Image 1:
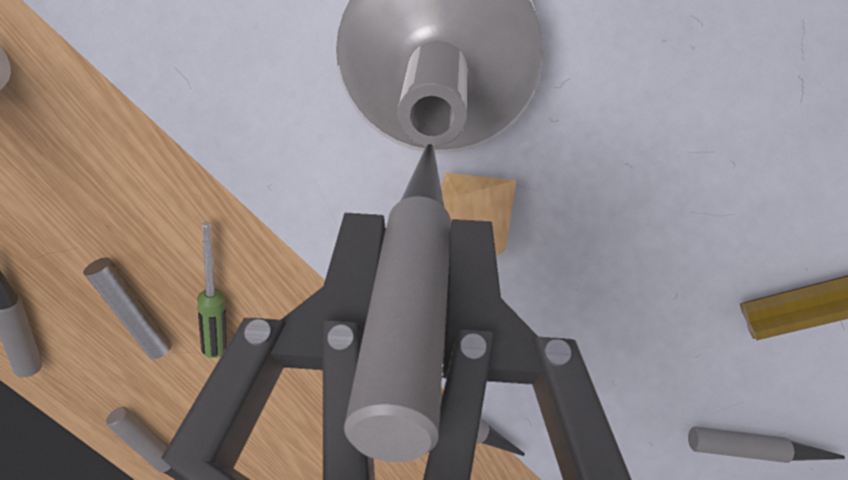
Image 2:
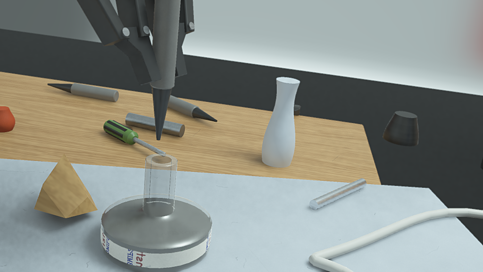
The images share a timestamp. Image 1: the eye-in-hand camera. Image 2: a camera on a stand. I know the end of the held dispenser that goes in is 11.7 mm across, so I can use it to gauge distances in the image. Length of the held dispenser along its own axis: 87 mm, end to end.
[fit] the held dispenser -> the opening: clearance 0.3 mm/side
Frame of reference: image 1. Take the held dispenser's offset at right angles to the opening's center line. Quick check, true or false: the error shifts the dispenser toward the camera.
False
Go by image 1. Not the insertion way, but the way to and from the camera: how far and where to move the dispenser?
3.3 mm closer to the camera
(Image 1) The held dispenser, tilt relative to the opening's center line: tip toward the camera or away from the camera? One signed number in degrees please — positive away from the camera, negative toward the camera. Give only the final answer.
0
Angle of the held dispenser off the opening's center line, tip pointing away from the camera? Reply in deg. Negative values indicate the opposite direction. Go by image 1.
0
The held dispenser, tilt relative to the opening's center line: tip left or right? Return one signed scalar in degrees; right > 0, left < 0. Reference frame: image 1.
1
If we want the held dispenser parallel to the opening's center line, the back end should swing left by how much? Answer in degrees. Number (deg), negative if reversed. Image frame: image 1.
-1
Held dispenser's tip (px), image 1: (429, 147)
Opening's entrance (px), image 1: (431, 116)
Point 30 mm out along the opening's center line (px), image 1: (425, 172)
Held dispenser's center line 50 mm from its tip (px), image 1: (413, 271)
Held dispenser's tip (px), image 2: (158, 139)
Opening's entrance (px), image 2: (161, 159)
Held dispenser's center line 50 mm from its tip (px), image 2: (163, 57)
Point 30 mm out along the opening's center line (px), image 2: (164, 112)
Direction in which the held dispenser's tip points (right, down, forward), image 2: [-0.12, 0.94, 0.33]
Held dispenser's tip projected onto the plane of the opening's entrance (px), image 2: (157, 157)
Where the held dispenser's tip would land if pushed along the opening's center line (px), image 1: (432, 127)
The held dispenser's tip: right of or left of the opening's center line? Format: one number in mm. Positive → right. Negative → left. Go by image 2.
-2.7
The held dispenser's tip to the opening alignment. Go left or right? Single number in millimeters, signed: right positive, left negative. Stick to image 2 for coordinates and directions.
2.7
